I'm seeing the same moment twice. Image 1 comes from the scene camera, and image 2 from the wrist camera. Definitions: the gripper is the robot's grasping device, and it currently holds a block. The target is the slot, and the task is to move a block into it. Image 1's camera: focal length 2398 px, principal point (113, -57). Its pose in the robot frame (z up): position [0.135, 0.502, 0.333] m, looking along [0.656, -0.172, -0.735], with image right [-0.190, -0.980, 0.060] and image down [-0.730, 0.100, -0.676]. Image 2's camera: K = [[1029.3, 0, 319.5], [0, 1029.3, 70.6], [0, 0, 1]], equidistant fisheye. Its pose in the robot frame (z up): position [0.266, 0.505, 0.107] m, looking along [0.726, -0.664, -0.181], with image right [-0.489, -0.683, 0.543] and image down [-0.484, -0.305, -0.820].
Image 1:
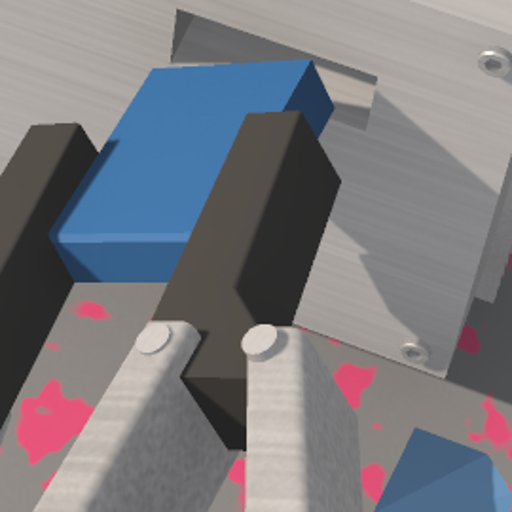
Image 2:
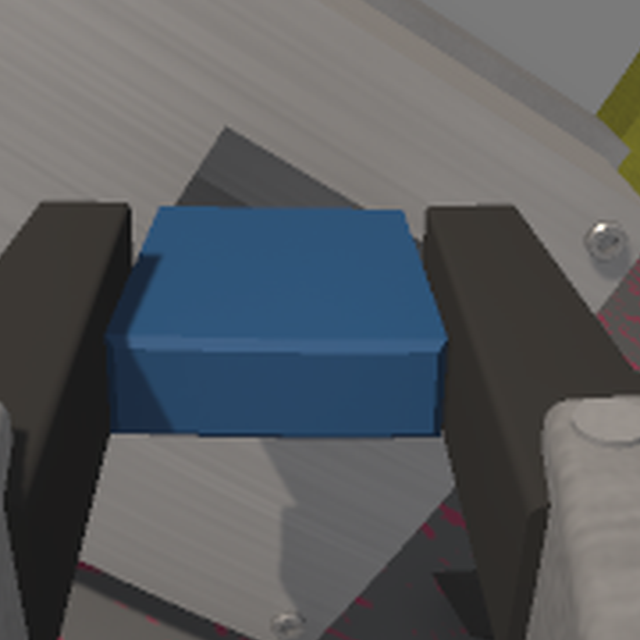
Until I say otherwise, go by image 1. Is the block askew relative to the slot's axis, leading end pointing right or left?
right

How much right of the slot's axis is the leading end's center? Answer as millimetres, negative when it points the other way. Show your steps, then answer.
Leading end at (244, 84), slot at (271, 69)
Gap along the axis ≈ 2.8 mm
Pushed straight in, it lands at (250, 70)
Its miss has a component of 18.5 px left
Scale that way ≈ 6.99 px/mm
Offset = 18.5 / 6.99 = 2.6 mm
Answer: -2.6

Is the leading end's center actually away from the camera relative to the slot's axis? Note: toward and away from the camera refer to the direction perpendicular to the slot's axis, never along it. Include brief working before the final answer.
Image 1: leading end at (244, 84), slot at (271, 69)
Image 2: leading end at (280, 244), slot at (310, 235)
Let g be the gap along the axis, d the offset away from image 1's camera, and s the offset to the right in image 1
s ≈ -2.6 mm
In image 1 it looks 3.5 mm out along the axis: 0.78 g + 0.63 d = 3.5
In image 2 it looks -3.4 mm across the axis (right is positive): -0.73 d + 0.68 s = -3.4
Solving: g = 2.7 mm, d = 2.2 mm
Answer: yes

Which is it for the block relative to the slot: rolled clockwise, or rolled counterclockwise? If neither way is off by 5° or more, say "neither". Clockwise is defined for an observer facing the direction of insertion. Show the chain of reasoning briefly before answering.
Across its leading end, its midline runs from (234, 64) to (254, 103)
Matched to the slot, that would run from (247, 66) to (241, 101)
So it's rolled about 32° counterclockwise
Answer: counterclockwise

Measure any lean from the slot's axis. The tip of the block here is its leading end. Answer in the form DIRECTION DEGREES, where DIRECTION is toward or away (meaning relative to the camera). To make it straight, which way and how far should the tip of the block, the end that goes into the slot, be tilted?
toward 3

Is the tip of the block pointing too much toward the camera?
No
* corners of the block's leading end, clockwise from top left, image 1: (161, 68), (310, 60), (330, 100), (181, 107)
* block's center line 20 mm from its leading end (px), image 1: (188, 178)
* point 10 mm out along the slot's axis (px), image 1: (248, 119)
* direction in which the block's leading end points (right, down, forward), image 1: [0.42, -0.61, 0.67]
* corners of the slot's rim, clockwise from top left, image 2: (225, 125), (447, 256), (388, 335), (169, 212)
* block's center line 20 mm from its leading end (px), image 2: (278, 313)
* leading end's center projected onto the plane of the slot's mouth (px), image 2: (280, 234)
